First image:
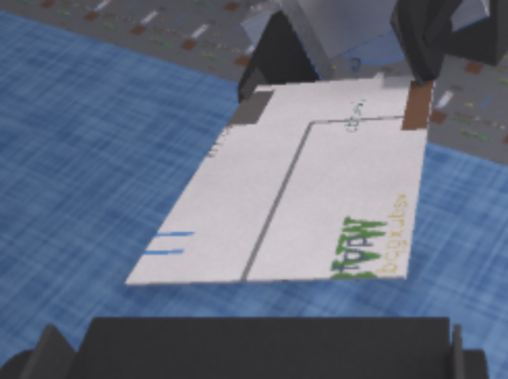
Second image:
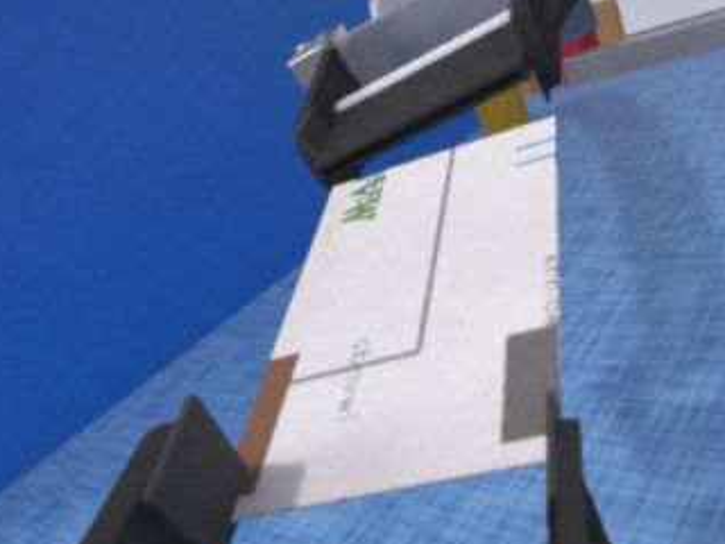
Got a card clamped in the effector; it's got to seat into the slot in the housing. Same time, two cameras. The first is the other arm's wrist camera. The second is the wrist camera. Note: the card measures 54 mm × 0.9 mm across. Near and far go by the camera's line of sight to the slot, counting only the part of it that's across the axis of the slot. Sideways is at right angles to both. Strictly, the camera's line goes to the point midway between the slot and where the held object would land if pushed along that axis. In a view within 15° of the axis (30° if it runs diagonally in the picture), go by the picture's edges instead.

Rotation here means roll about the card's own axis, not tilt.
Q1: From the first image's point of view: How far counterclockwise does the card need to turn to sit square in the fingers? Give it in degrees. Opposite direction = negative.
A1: 18.2
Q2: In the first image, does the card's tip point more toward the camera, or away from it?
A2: toward
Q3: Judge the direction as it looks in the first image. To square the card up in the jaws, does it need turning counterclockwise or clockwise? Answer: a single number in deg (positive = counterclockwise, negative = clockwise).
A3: 18.2
